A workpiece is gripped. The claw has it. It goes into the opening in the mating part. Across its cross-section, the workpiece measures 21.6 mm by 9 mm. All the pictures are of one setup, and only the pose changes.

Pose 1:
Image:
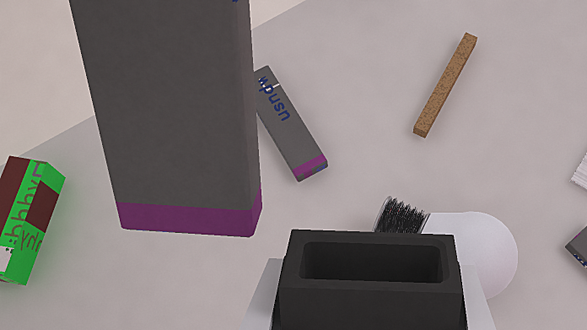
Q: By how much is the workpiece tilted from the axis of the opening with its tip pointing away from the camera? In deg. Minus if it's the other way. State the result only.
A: 3
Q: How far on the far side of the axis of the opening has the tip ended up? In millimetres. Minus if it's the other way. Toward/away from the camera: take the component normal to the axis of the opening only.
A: 11.5
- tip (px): (194, 219)
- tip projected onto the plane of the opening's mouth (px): (195, 229)
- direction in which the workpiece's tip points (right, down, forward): [-0.06, 0.81, 0.58]

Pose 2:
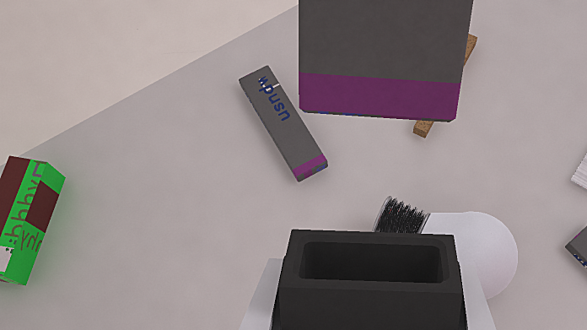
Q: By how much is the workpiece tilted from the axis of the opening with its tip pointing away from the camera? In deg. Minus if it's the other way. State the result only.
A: 1
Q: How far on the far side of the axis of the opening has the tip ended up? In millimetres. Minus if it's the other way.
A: 2.1
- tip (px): (377, 106)
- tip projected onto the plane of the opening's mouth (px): (372, 249)
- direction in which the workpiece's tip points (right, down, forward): [-0.07, 0.83, 0.55]

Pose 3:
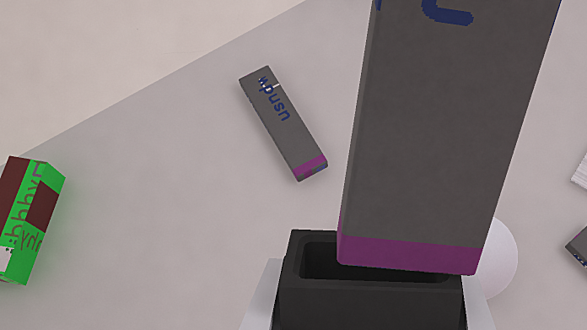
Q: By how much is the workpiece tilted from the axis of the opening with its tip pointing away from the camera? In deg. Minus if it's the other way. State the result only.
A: 0
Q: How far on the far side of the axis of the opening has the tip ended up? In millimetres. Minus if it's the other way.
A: -1.2
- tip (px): (404, 255)
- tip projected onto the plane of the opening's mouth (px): (403, 263)
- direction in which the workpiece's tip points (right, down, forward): [-0.16, 0.83, 0.54]

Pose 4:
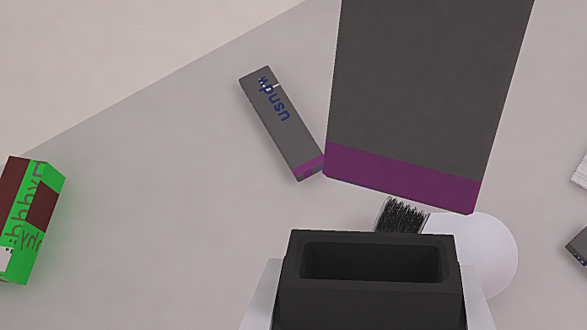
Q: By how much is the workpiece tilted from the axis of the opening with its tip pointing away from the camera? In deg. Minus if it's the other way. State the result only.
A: 2
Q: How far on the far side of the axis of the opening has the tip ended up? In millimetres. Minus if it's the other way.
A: -3.7
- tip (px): (401, 182)
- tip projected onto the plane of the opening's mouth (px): (396, 272)
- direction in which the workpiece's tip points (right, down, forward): [-0.15, 0.81, 0.56]
